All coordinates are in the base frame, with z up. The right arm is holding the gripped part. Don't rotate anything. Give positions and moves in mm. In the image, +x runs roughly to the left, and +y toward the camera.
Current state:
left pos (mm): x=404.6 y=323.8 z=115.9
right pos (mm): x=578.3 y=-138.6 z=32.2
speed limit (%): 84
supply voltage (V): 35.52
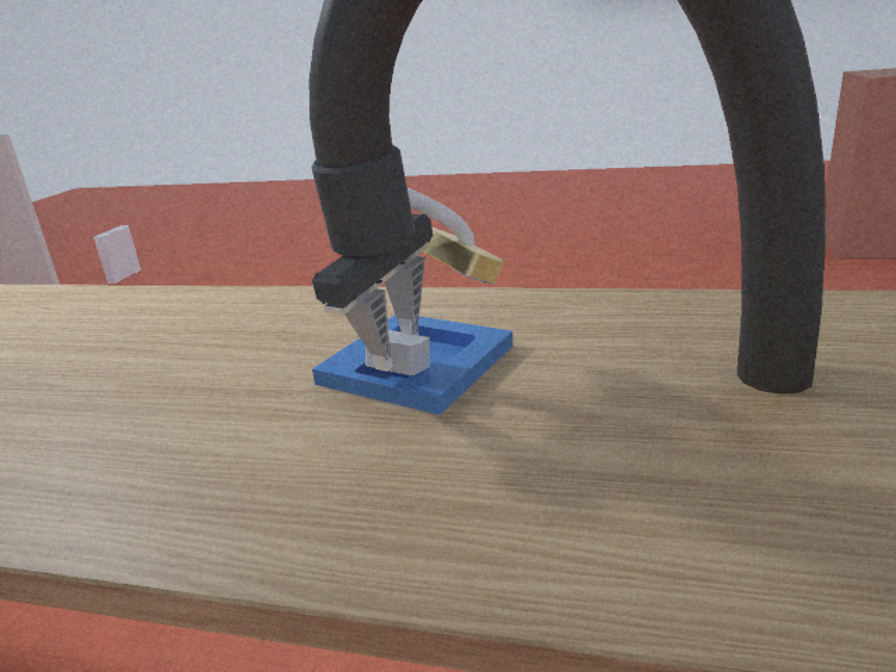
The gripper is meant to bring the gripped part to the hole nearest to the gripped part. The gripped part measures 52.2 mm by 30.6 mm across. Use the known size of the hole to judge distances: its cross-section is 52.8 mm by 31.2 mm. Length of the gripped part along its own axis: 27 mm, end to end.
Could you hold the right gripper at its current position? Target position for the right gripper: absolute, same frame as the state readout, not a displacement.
x=578.3 y=-138.6 z=32.2
